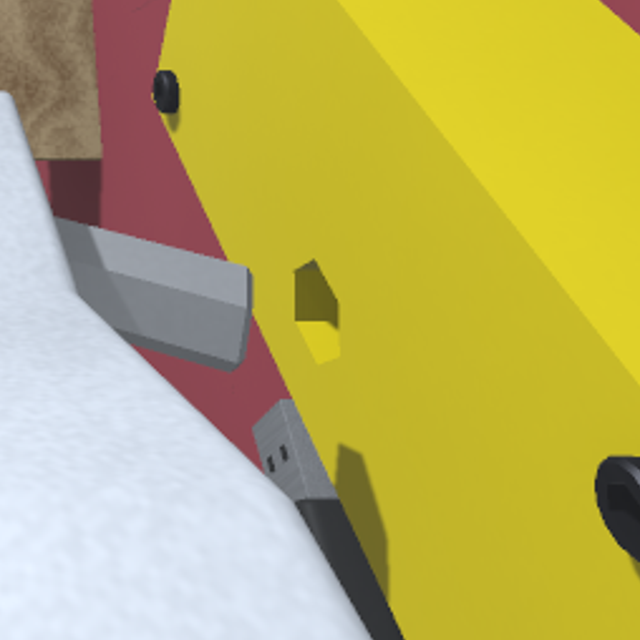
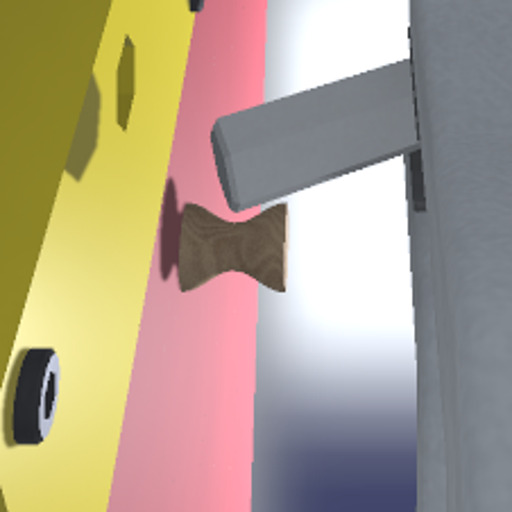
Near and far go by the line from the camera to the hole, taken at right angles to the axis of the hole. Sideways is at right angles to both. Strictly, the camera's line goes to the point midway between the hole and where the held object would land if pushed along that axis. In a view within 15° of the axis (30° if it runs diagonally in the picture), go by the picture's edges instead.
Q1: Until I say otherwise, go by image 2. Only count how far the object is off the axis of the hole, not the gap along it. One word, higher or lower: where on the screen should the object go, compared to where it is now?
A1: higher

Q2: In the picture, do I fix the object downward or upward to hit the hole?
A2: Fix it upward in the picture.

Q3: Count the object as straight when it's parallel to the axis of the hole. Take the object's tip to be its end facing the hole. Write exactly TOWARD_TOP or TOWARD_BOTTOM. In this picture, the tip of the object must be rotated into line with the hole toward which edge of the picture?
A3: TOWARD_TOP

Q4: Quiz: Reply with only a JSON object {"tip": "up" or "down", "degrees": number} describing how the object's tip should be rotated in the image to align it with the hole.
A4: {"tip": "up", "degrees": 16.6}

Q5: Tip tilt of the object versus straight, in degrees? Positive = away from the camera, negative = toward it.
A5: -13.9°
